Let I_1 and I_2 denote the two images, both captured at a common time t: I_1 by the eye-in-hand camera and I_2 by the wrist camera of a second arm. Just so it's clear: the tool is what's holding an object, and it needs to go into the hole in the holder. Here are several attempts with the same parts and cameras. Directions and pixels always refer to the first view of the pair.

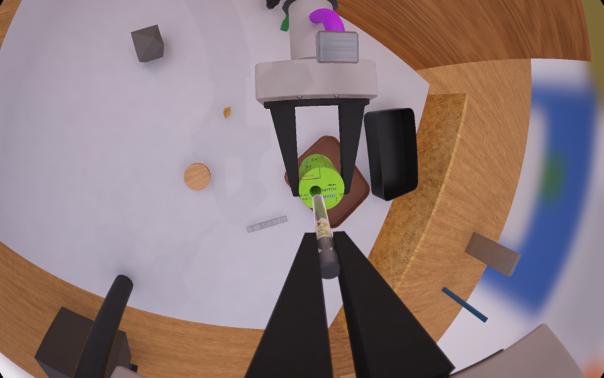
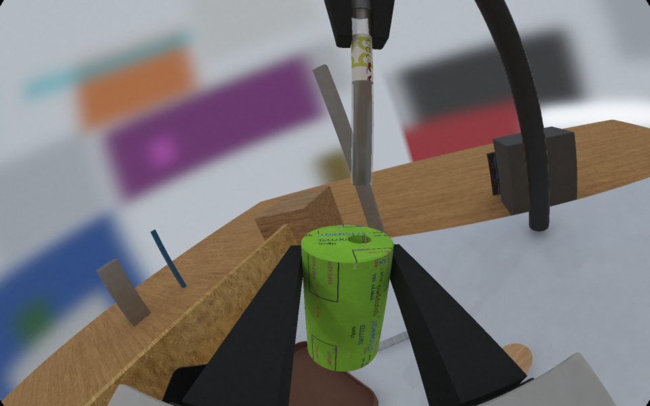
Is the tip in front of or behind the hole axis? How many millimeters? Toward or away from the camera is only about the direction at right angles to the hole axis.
in front, 2.6 mm
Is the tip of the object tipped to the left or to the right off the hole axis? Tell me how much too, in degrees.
0°
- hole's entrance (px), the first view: (315, 191)

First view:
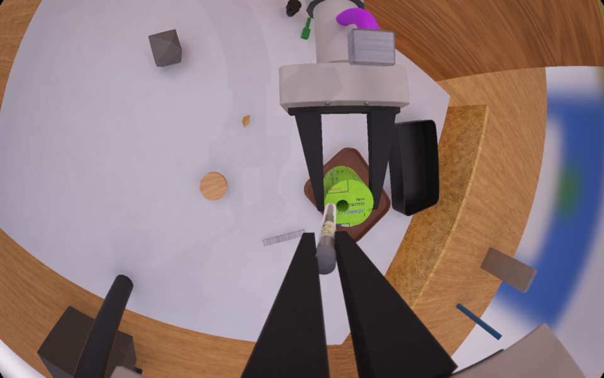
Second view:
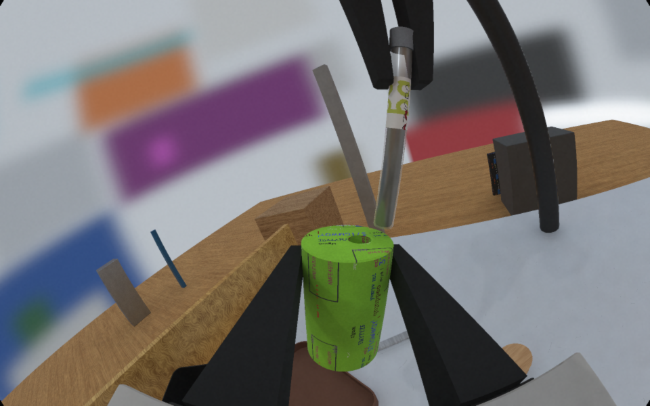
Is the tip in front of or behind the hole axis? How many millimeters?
in front, 3.4 mm
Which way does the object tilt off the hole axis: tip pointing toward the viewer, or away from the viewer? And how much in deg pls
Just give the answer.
away, 5°
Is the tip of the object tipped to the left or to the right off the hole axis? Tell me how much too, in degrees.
right, 4°
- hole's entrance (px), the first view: (342, 206)

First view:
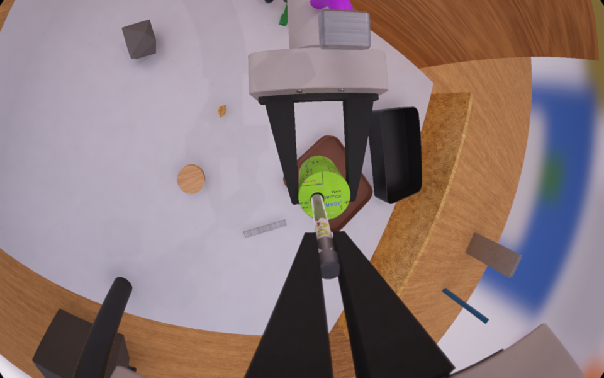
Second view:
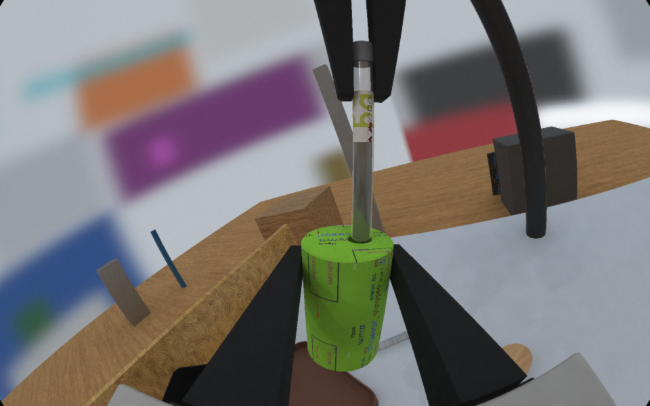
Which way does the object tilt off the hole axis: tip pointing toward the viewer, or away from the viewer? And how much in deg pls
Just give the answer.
0°
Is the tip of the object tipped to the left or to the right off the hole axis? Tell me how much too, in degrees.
0°
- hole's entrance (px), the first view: (317, 199)

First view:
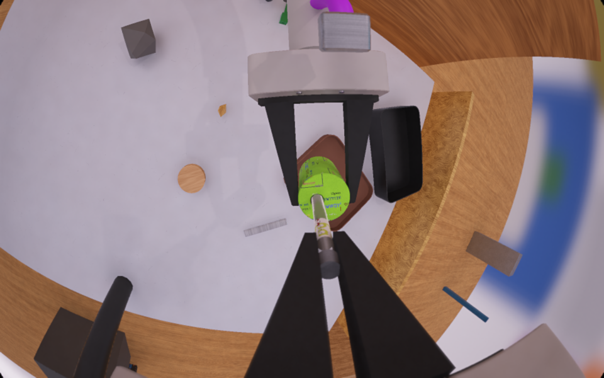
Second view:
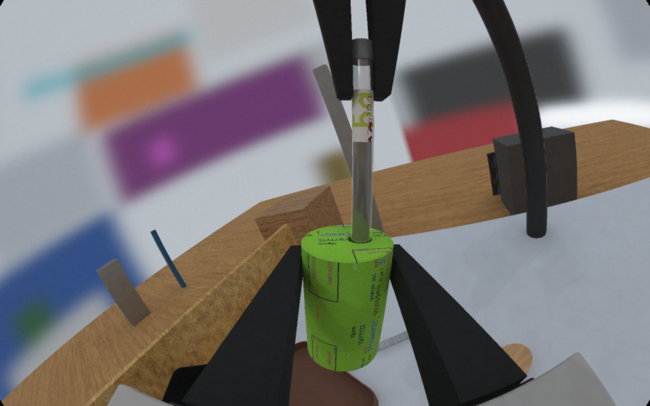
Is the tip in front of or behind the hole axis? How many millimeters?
in front, 1.6 mm
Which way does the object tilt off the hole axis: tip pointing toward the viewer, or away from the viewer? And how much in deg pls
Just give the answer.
away, 1°
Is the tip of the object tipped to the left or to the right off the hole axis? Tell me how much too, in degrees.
0°
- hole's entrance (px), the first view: (317, 200)

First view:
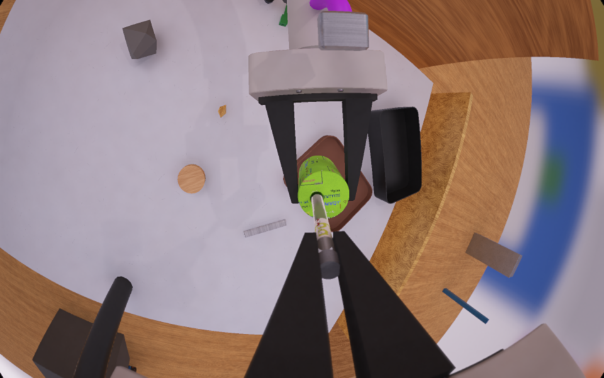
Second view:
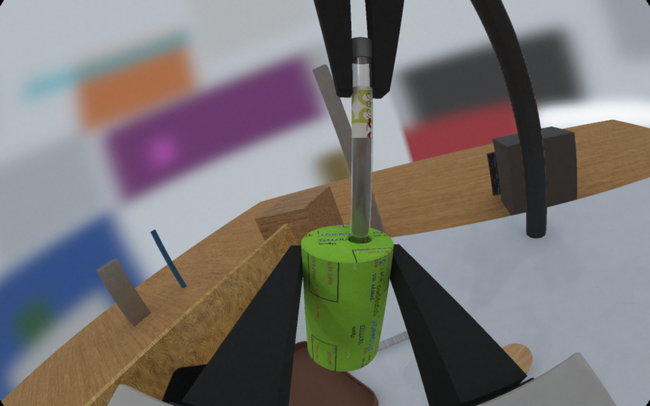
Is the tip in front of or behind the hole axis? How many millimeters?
0.0 mm
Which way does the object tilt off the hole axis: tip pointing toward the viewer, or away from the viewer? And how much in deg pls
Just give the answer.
0°
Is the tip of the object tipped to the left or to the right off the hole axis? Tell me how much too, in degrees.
0°
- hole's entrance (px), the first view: (316, 198)

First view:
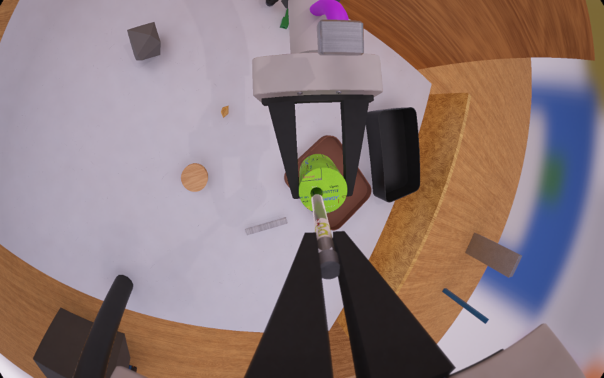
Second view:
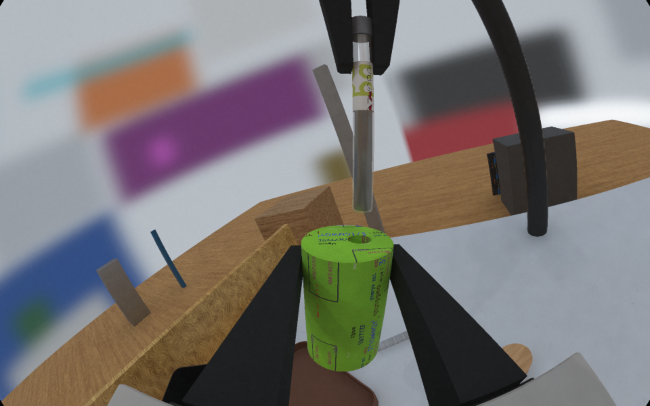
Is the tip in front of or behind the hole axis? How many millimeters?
in front, 0.1 mm
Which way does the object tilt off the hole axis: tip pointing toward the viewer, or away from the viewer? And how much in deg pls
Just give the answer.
0°
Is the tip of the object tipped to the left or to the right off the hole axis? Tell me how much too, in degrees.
0°
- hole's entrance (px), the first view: (316, 193)
